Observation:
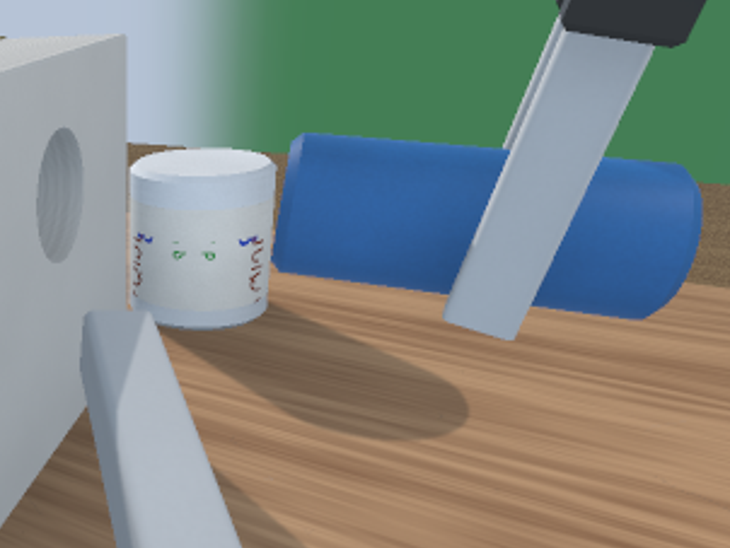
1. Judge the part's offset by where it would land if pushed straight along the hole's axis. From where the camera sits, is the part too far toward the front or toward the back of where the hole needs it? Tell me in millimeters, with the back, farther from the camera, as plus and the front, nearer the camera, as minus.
+2.9 mm

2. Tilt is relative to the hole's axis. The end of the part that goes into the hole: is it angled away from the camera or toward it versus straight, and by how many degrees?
Toward the camera, 5.9°

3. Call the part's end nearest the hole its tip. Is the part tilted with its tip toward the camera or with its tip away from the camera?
It's tilted 5.9° with its tip toward the camera.

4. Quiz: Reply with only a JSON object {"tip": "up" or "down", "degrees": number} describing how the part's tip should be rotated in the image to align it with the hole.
{"tip": "down", "degrees": 4.0}

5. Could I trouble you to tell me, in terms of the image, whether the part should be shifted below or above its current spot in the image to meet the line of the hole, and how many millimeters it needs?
Below, 0.8 mm
